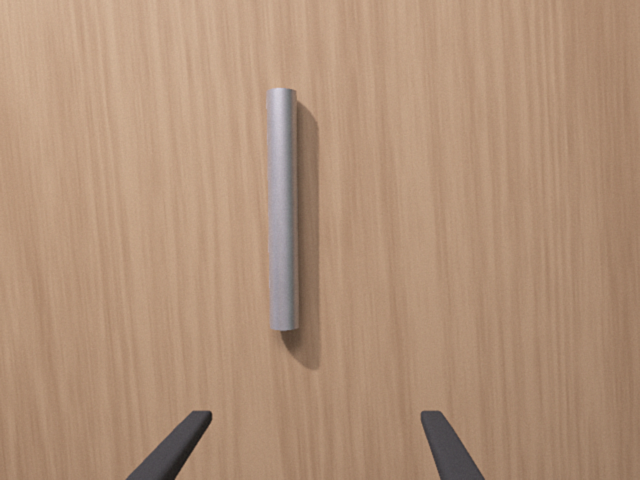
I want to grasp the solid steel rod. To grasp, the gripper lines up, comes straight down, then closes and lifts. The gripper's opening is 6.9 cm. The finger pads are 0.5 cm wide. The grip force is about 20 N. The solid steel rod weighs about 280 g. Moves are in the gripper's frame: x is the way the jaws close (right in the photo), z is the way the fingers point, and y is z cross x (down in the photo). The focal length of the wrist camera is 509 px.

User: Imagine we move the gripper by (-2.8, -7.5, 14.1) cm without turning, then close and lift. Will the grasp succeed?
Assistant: Yes

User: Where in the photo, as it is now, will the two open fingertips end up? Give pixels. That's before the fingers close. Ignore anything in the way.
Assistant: (225, 202) and (339, 199)
